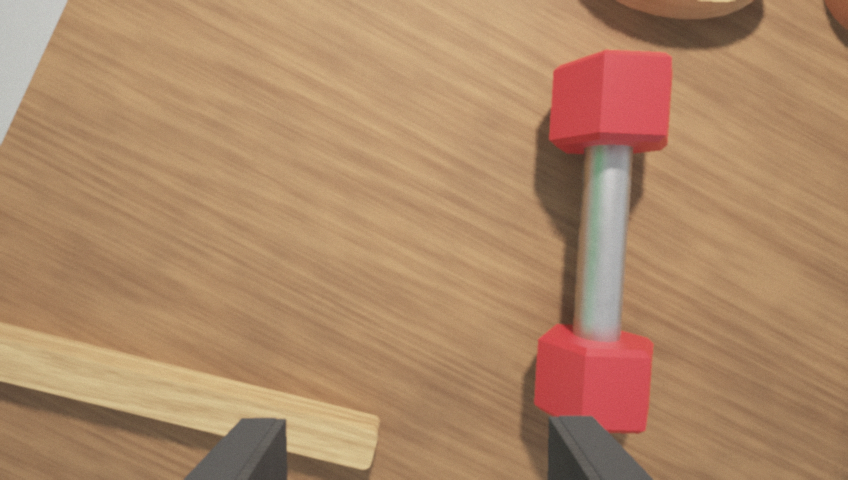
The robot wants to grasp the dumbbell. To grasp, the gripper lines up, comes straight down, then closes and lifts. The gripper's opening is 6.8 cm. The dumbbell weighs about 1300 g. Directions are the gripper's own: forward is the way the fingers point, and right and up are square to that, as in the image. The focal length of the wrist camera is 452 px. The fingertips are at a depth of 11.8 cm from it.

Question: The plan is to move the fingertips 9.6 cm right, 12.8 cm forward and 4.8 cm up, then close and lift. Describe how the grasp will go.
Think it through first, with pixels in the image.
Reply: Open fingertips: [531, 245] and [656, 244]
Their height above the table: 2.3 cm
Way in: clear.
The fingers overlap it by 1.6 cm from their tips.
Width at the pads: 2.4 cm
Once gripped, the pads press on it head-on.
Weight: about 1300 g
Center of mass: [602, 243], 0.1 cm horizontally from the middle of where it's gripped
The pads can hold that.
Answer: It's held firmly, and lifts cleanly.
